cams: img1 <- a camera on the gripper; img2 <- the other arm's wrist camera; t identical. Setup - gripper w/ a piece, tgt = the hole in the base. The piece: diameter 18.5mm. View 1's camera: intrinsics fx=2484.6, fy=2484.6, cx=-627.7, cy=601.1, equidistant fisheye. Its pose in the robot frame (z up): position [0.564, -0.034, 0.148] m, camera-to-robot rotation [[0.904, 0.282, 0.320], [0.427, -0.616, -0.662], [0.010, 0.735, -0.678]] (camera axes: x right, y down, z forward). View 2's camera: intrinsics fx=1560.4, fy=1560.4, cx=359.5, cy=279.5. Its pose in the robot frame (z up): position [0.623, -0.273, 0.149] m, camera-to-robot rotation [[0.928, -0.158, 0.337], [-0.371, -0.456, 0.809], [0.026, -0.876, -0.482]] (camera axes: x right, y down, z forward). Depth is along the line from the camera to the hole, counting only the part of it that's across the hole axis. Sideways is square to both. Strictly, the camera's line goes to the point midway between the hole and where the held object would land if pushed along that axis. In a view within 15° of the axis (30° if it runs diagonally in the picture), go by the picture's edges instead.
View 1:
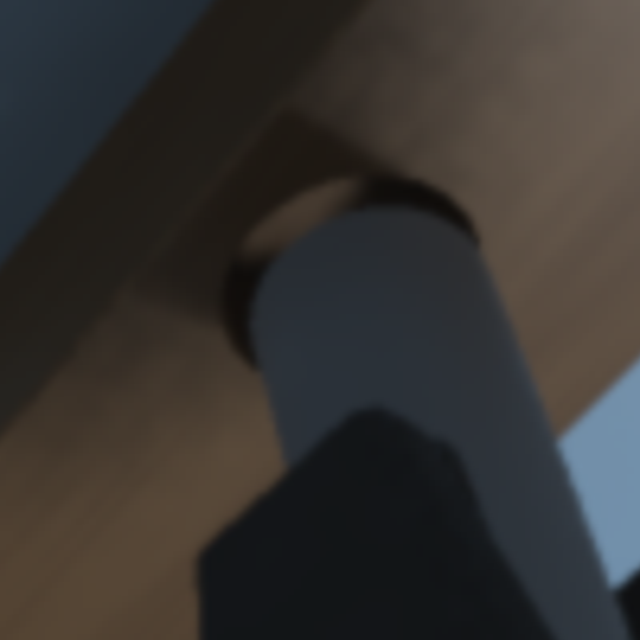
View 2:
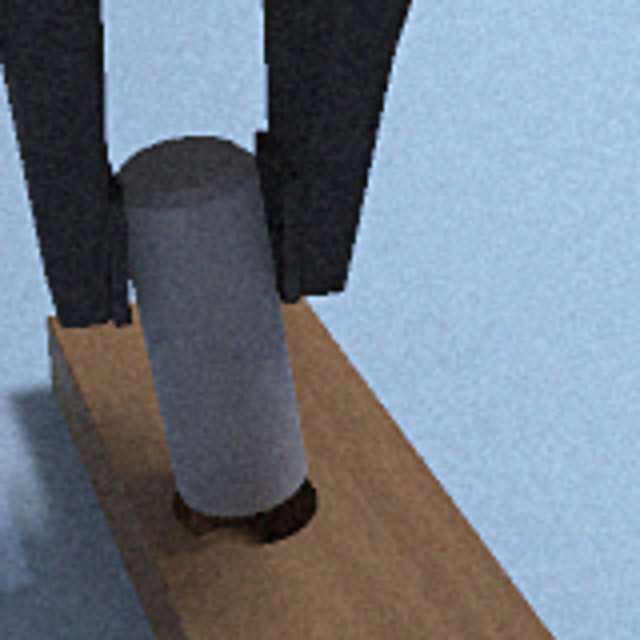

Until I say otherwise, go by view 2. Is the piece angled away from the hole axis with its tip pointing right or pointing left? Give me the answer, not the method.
right

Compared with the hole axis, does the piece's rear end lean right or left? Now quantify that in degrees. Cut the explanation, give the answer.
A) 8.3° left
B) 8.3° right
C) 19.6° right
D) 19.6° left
A

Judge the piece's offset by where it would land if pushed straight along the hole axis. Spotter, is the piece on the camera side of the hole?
No

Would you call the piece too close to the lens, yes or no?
No

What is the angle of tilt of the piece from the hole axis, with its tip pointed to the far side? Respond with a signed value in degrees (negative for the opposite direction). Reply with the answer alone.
1.5

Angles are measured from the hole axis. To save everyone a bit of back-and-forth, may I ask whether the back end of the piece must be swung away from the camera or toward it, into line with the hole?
Away
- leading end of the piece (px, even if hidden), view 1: [369, 301]
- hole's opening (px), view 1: [351, 285]
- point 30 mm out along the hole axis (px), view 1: [477, 582]
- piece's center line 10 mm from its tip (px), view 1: [397, 385]
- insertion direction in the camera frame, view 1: [-0.01, -0.74, 0.68]
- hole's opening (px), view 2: [245, 501]
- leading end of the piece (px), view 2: [244, 482]
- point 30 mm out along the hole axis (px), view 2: [243, 318]
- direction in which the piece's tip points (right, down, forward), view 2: [0.12, 0.85, 0.51]
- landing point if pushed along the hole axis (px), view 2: [244, 497]
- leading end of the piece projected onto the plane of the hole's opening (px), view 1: [359, 277]
